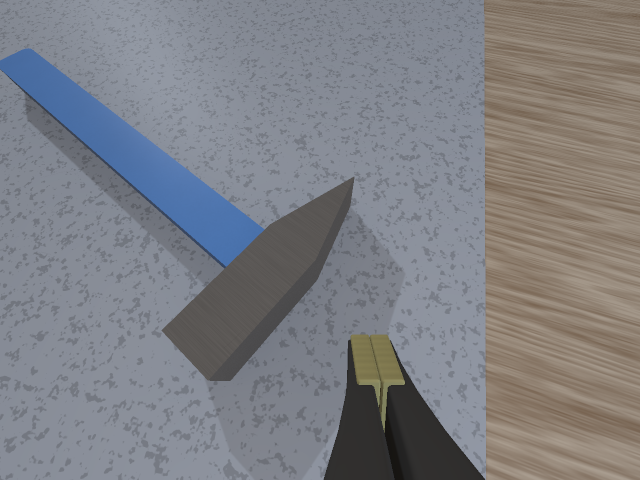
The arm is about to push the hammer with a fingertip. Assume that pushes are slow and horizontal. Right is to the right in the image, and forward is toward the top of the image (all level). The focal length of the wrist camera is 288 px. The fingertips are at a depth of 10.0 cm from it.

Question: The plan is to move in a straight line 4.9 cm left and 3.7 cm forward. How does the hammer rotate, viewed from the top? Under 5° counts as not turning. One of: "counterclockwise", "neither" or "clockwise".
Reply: neither

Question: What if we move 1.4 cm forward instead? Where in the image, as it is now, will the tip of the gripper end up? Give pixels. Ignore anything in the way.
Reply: (365, 317)
